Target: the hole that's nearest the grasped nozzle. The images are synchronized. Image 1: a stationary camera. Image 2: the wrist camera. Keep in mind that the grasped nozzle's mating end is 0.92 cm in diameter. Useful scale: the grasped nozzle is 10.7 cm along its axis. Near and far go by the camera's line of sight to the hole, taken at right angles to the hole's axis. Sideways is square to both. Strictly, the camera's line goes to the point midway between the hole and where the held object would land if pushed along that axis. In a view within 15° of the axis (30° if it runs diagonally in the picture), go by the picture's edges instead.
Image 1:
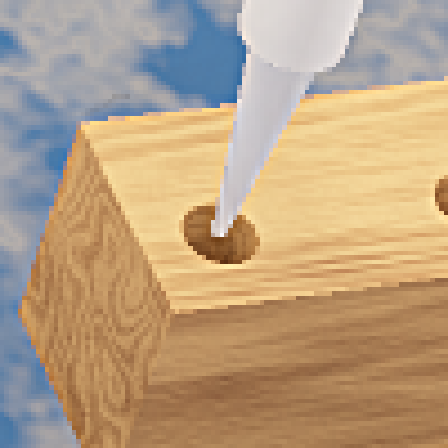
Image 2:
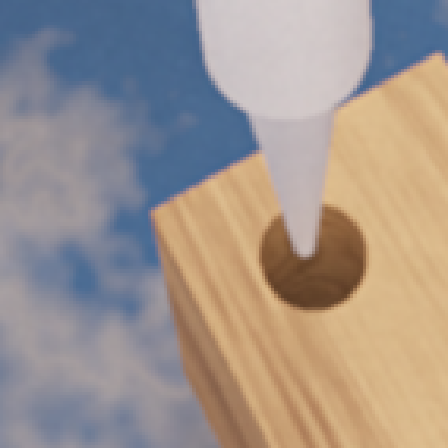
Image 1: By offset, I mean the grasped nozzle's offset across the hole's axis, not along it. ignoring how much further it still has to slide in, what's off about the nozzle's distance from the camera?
it's too close
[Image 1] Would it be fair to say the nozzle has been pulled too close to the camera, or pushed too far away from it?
pulled
